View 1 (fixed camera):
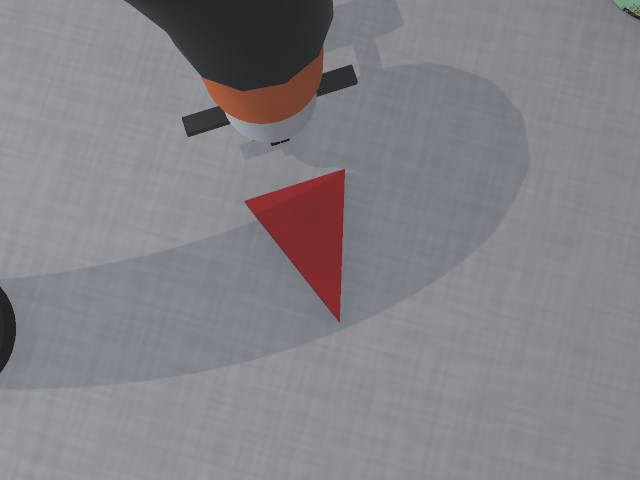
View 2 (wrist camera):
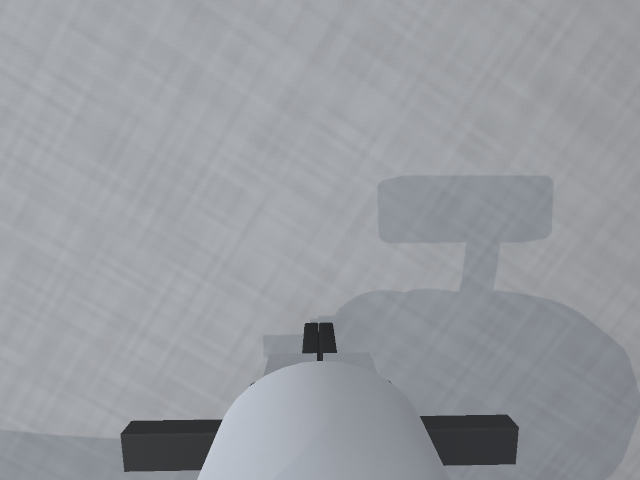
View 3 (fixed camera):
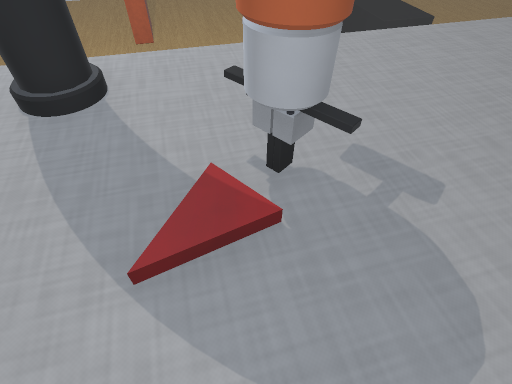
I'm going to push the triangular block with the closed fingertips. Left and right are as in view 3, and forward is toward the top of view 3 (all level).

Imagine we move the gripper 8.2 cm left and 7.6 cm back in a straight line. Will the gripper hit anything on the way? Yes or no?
Yes
